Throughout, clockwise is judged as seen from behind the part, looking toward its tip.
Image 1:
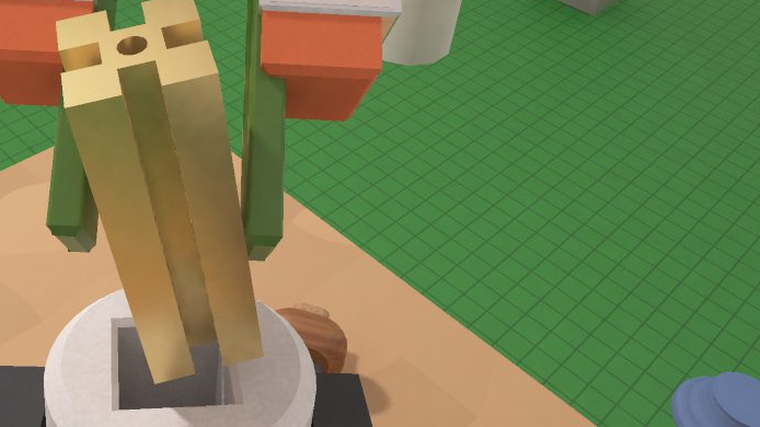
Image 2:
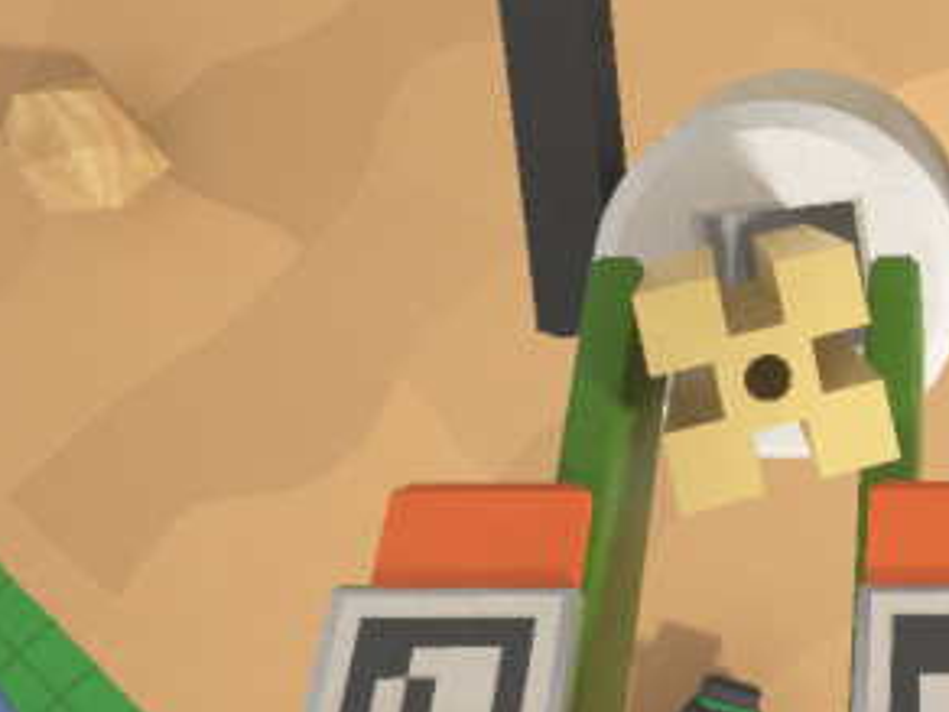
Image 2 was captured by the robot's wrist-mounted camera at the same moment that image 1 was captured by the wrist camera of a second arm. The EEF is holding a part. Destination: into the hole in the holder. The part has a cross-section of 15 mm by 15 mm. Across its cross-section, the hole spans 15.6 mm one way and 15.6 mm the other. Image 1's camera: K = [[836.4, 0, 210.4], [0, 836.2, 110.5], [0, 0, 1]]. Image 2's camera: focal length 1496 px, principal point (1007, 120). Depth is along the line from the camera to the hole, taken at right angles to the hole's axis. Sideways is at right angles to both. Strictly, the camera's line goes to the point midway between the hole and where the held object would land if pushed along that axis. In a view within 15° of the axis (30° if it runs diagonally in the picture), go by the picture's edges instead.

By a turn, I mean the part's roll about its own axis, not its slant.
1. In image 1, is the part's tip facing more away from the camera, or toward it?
Away
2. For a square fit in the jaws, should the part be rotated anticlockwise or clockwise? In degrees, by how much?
Clockwise, 13 degrees
